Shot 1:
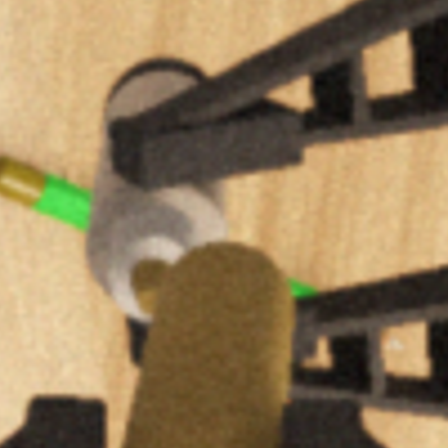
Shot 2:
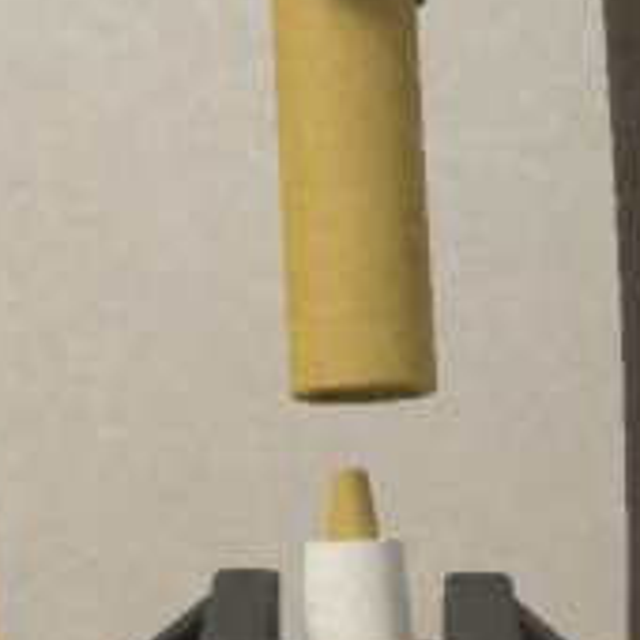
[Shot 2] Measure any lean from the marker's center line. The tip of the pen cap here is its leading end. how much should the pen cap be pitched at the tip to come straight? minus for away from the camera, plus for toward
-4°
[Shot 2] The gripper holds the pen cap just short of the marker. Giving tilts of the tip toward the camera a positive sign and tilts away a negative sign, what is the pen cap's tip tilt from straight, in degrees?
+4°
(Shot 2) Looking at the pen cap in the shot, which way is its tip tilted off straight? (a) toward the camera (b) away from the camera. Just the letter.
a
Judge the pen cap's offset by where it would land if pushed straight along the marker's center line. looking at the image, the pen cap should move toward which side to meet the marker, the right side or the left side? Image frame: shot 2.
the left side
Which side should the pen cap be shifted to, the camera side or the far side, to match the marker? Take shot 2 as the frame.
The far side, 7.3 mm.
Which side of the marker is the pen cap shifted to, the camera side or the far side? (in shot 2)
The camera side, 7.3 mm.
